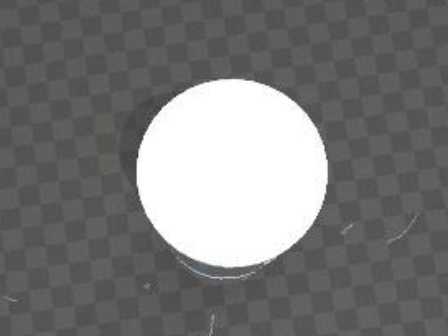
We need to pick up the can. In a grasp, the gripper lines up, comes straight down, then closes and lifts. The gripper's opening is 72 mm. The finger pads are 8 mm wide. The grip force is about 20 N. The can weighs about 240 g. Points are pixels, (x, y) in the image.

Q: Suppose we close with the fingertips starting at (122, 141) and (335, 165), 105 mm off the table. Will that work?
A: Yes.
